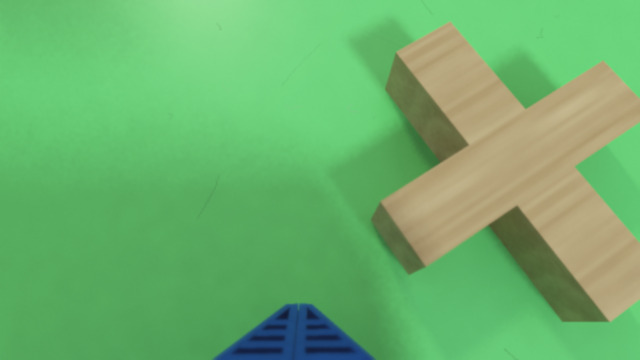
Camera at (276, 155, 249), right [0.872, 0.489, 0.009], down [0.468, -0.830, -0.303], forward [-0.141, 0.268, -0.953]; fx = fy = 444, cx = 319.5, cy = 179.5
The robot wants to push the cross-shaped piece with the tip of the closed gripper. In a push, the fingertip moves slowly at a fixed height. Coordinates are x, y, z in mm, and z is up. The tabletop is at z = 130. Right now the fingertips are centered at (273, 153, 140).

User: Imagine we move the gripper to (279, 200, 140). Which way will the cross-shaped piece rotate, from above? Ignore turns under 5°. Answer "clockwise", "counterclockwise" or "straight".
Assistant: clockwise
